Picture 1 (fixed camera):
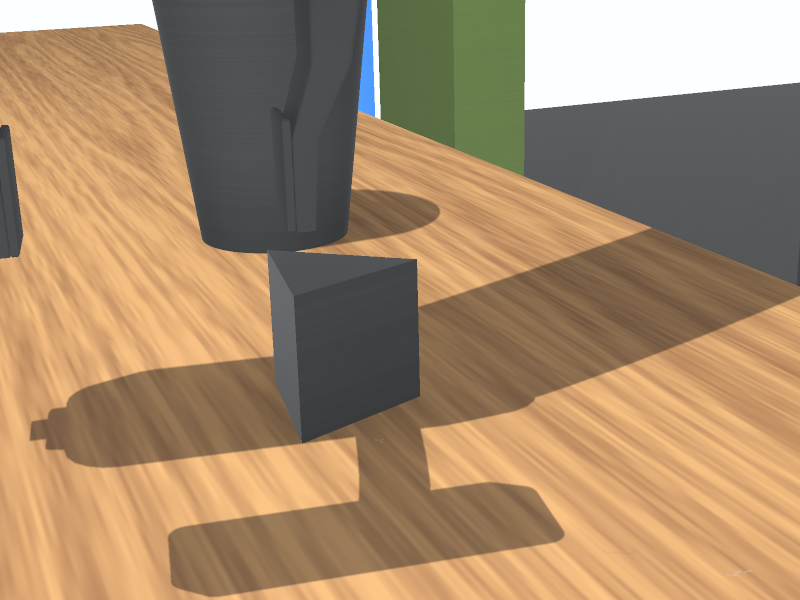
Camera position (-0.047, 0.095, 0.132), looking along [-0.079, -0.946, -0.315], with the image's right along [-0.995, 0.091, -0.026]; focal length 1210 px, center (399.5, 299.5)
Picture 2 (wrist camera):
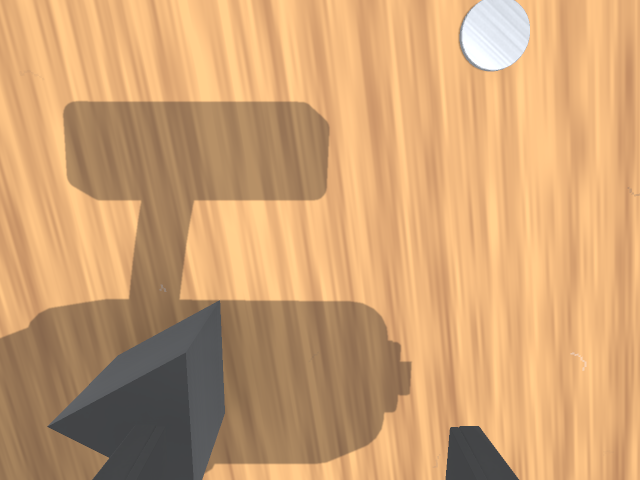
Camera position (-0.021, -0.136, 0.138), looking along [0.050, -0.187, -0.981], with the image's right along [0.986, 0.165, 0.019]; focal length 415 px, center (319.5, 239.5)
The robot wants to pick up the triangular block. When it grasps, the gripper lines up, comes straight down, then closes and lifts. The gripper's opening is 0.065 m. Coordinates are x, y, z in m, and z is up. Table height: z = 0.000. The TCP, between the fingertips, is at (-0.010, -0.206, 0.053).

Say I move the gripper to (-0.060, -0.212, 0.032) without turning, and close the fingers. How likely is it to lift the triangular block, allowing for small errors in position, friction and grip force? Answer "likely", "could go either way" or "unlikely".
likely

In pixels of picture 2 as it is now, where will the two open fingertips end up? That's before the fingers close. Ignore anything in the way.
(12, 407) and (246, 408)

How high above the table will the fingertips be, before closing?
0.032 m
